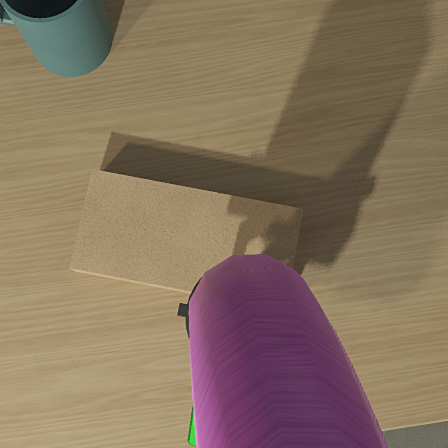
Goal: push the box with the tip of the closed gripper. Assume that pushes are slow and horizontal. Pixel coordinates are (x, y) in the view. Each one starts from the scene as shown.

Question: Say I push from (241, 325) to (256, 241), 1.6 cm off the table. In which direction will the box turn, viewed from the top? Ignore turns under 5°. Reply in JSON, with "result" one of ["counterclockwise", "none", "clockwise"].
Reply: {"result": "counterclockwise"}

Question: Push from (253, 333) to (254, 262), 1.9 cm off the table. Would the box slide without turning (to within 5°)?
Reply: No

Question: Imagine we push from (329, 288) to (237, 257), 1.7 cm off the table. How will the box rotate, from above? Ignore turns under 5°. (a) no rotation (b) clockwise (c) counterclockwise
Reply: a
